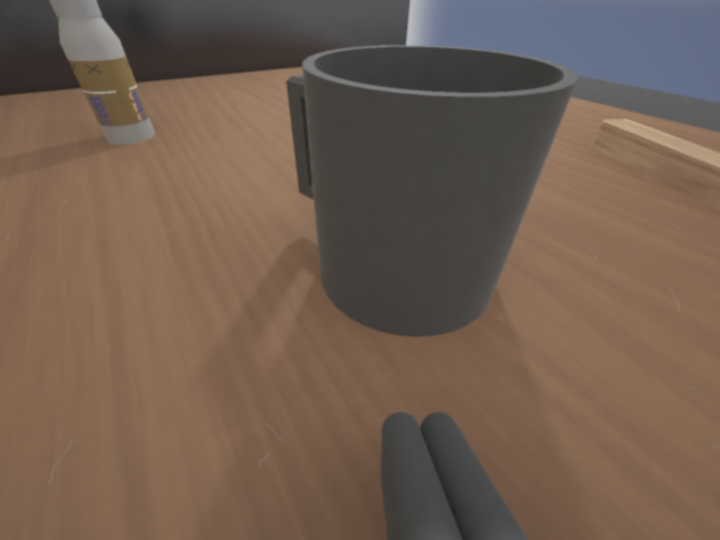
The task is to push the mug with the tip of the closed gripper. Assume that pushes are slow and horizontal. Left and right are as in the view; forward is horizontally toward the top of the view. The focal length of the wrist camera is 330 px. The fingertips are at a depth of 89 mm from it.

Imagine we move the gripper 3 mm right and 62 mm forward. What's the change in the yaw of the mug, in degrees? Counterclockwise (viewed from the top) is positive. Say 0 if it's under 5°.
0

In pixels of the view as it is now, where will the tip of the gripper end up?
(404, 290)

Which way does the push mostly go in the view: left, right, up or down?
up

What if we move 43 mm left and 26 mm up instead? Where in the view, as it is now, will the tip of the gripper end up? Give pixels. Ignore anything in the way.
(238, 405)

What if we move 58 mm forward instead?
(398, 298)

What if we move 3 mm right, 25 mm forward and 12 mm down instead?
(411, 391)

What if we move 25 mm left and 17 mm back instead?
(321, 532)

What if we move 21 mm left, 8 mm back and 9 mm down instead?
(338, 495)
